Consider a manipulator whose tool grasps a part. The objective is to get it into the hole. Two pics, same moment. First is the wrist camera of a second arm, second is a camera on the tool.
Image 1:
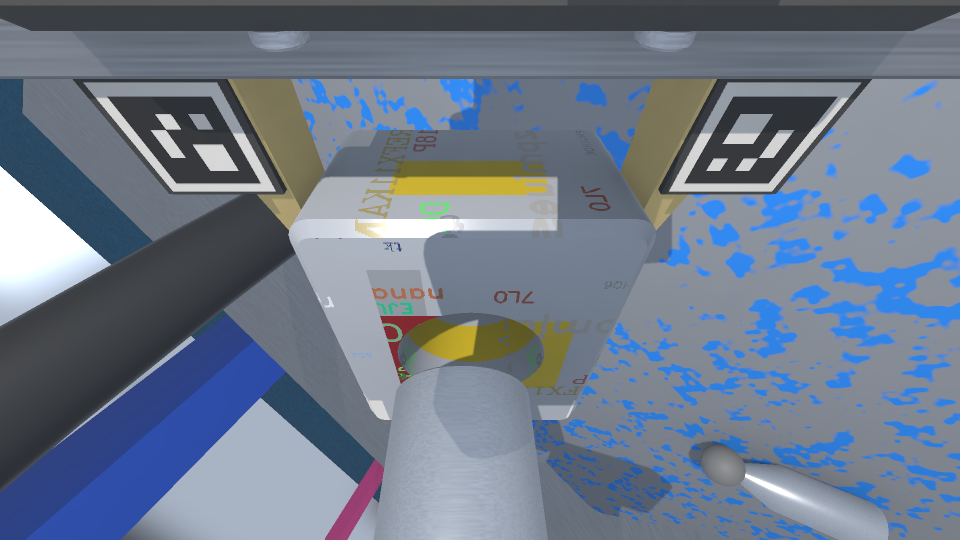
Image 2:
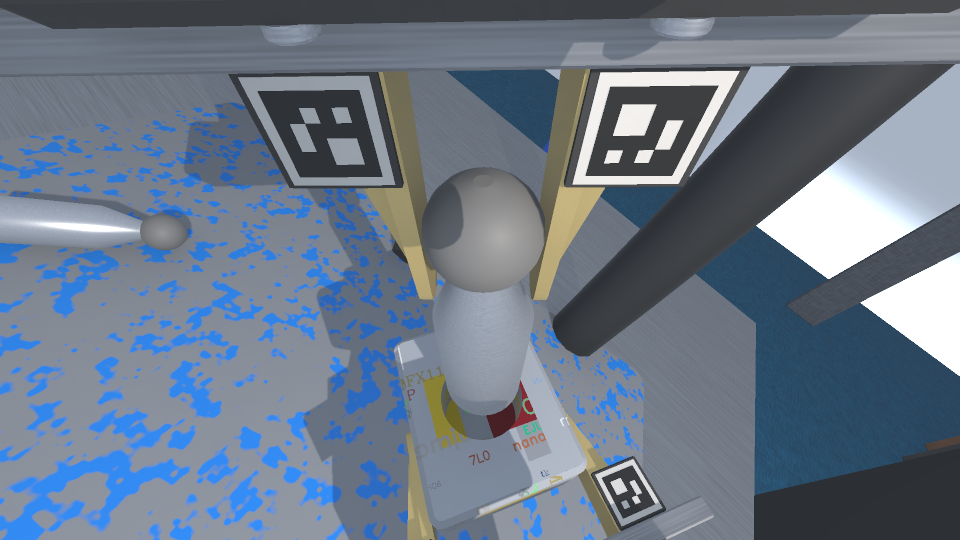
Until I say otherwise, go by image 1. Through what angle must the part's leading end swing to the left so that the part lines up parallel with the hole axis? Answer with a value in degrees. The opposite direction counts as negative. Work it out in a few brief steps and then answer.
Leading end at (462, 397)
20 mm back along its center line: (461, 518)
If it were straight, that would be at (459, 518)
The difference has a component of 1.8 px to the right
At about 6.3 px/mm, that's 1.8 / 6.3 = 0.3 mm
Its back end leans asin(0.3 / 20) = 1° that way, so its leading end points to the left
Answer: -1

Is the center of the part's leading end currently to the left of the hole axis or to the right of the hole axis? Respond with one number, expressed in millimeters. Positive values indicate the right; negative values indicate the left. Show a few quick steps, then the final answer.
Leading end at (462, 397), hole at (471, 358)
Gap along the axis ≈ 6.5 mm
Pushed straight in, it lands at (462, 368)
Its miss has a component of 8.1 px to the left
Scale that way ≈ 4.78 px/mm
Offset = 8.1 / 4.78 = 1.7 mm
Answer: -1.7

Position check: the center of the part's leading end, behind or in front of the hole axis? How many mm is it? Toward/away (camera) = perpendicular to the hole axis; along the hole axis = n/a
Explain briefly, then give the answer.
Image 1: leading end at (462, 397), hole at (471, 358)
Image 2: leading end at (482, 378), hole at (481, 396)
Let g be the gap along the axis, d the offset away from image 1's camera, and s the offset to the right in image 1
s ≈ -1.7 mm
In image 1 it looks 7.6 mm out along the axis: 0.85 g + 0.52 d + 0.01 s = 7.6
In image 2 it looks 6.1 mm out along the axis: 0.32 g + 0.89 d - 0.33 s = 6.1
Solving: g = 6.6 mm, d = 3.8 mm
Answer: 3.8 mm behind
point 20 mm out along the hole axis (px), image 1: (470, 465)
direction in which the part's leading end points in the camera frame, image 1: [-0.01, -0.71, 0.71]
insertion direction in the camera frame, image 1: [0.00, -0.70, 0.71]
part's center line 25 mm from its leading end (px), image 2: (482, 347)
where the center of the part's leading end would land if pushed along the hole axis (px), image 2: (482, 384)

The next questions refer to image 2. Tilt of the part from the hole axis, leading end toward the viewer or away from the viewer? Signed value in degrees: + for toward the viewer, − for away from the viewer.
0
